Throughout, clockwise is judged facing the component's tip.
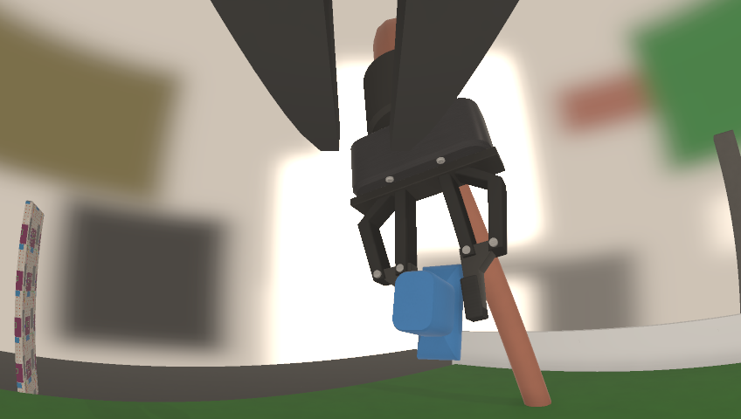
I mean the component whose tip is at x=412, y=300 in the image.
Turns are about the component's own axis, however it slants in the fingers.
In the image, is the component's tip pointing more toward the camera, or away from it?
Toward

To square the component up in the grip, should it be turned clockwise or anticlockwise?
Anticlockwise
